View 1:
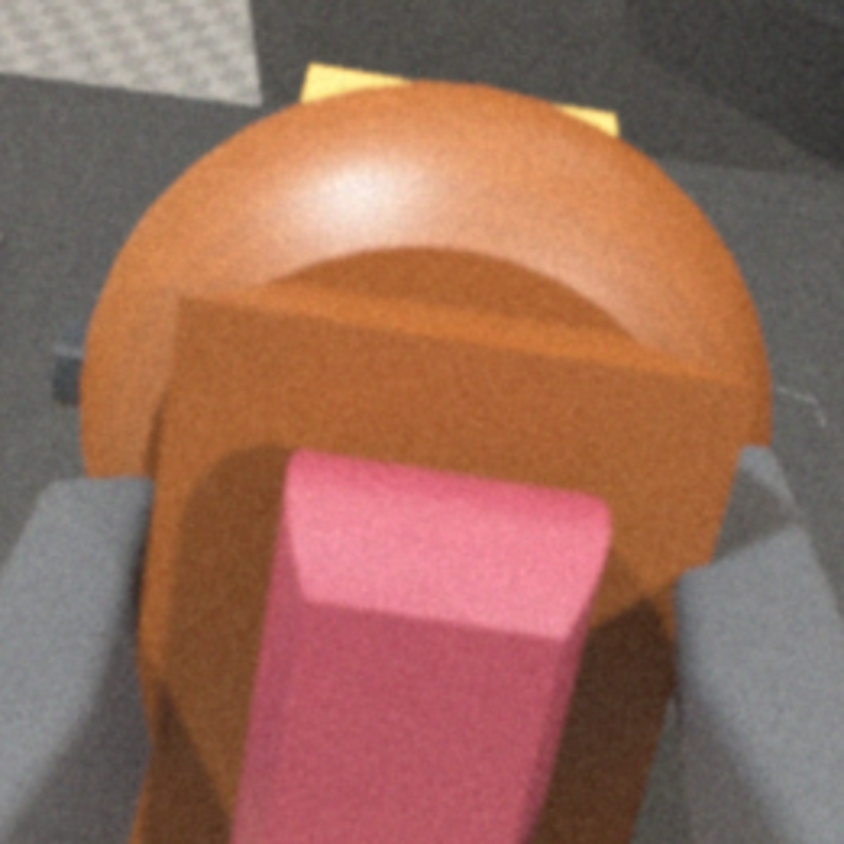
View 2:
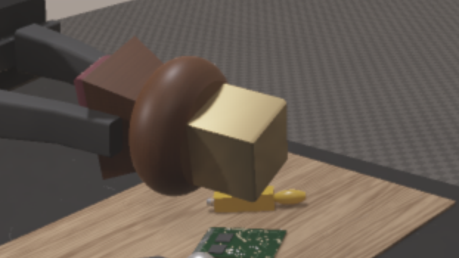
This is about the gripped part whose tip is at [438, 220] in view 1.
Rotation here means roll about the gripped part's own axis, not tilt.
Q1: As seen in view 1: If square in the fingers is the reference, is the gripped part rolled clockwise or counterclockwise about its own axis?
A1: Clockwise
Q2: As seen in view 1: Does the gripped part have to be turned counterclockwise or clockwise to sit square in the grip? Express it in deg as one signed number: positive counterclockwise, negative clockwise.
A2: 14
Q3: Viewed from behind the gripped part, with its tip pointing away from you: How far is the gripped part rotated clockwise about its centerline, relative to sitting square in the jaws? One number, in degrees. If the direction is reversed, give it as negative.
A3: 14
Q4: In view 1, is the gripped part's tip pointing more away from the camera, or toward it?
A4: Away
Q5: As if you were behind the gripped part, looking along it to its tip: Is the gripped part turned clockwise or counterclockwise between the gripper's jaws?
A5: Clockwise
